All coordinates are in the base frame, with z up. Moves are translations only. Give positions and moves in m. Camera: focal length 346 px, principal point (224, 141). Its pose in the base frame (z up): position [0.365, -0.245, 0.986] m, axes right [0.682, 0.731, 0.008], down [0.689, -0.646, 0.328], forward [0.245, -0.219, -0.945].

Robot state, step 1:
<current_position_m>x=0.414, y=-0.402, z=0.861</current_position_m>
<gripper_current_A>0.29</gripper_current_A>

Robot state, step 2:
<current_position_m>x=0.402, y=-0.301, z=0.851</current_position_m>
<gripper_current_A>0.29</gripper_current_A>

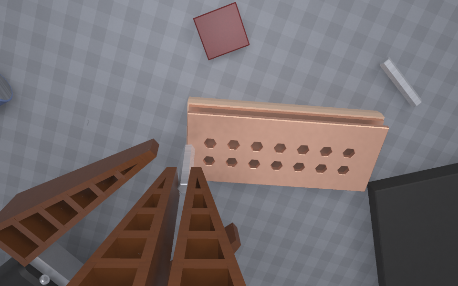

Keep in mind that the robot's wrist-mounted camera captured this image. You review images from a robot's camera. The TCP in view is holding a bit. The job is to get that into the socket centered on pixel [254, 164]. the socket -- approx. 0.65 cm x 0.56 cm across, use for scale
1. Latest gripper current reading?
0.29 A
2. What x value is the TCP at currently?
0.402
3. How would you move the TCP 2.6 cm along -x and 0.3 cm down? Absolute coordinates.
x=0.376, y=-0.301, z=0.848
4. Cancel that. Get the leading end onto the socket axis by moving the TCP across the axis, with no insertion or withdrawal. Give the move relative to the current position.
x=0.033, y=0.015, z=-0.003
